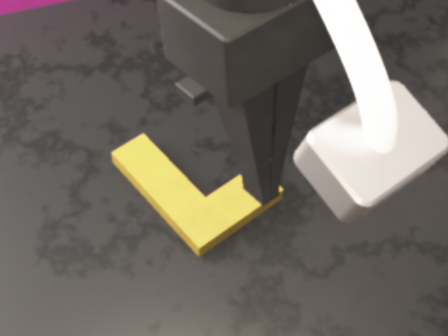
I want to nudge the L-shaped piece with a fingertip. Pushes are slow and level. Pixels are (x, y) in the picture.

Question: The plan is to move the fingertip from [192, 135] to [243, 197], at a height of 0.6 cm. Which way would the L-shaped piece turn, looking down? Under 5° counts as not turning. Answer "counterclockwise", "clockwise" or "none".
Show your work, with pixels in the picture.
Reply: In the picture, it goes mostly down.
The center of mass is at [193, 194].
The push's line passes right of the center of mass.
Pushing down, right of the center of mass, turns it clockwise.
Answer: clockwise
